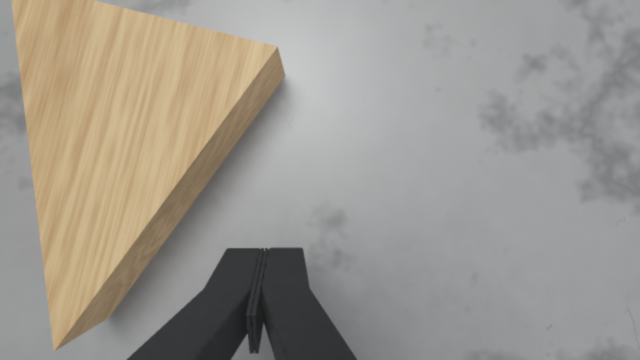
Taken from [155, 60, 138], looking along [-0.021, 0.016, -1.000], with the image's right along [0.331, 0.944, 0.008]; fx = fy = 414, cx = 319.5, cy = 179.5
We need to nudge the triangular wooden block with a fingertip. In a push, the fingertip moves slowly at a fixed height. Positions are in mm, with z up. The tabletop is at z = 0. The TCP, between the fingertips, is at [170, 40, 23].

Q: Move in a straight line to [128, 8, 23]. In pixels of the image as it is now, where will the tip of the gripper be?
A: [107, 161]

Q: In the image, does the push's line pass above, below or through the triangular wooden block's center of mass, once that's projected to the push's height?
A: Below it

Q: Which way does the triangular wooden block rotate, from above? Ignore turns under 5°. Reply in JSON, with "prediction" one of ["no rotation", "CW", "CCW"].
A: {"prediction": "CW"}

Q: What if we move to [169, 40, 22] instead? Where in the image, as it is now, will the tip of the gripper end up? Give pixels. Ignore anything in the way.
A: [265, 263]

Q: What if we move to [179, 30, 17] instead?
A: [247, 303]
